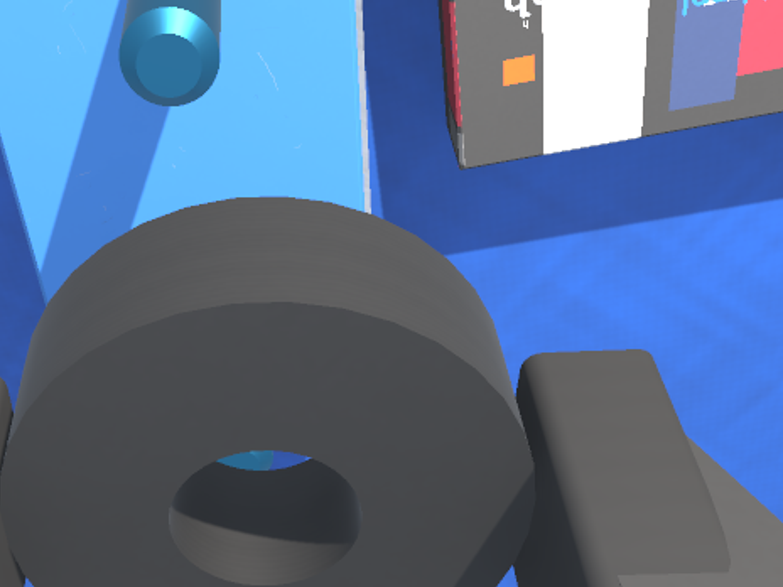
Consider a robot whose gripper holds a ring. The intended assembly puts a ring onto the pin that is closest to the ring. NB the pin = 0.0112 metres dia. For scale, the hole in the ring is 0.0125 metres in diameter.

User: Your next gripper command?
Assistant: Shift the ring 9.0 mm left and 0.6 mm farther from the camera. Then slide it straight on.
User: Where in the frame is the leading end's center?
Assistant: [262, 407]
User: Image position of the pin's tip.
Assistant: [168, 66]
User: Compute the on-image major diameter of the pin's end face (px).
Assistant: 66 px
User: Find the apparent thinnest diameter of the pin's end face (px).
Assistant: 63 px
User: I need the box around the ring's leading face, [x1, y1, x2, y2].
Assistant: [25, 194, 502, 566]
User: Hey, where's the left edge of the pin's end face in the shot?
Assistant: [135, 65]
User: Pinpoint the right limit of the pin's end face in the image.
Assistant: [201, 67]
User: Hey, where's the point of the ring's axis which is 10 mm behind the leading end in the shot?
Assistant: [264, 505]
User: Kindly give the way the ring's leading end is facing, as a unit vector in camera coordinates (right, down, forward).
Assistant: [0.02, -0.69, 0.72]
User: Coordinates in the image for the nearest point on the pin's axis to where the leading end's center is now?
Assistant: [137, 409]
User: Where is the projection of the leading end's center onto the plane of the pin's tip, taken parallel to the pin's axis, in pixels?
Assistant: [251, 63]
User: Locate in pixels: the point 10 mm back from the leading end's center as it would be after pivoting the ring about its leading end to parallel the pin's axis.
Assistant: [264, 505]
